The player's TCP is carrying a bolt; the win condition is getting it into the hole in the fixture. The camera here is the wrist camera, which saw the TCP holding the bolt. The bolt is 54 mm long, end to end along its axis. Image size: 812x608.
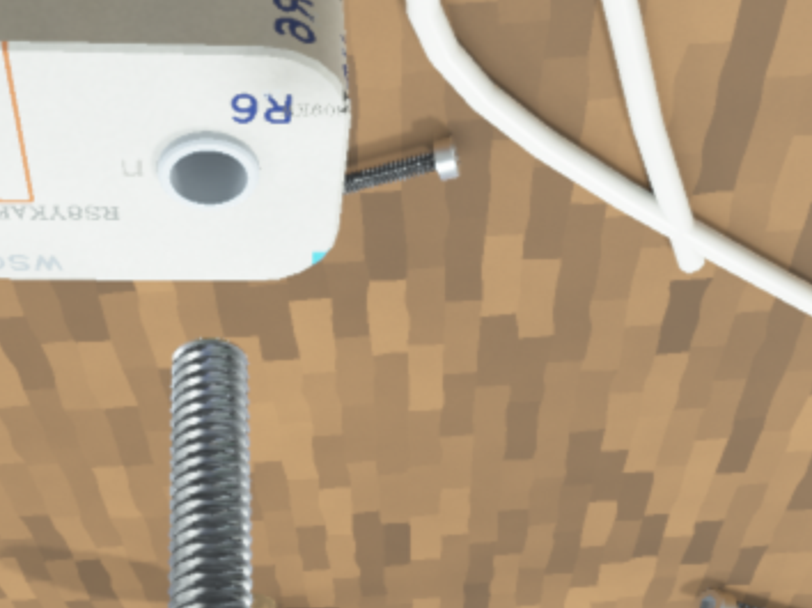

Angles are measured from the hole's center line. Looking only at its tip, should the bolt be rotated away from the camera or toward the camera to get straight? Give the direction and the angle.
Toward the camera, 2.2°
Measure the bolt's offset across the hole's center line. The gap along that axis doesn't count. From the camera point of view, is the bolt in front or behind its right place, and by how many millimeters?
In front, 8.2 mm
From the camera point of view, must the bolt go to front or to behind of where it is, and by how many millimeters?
To behind, 8.2 mm
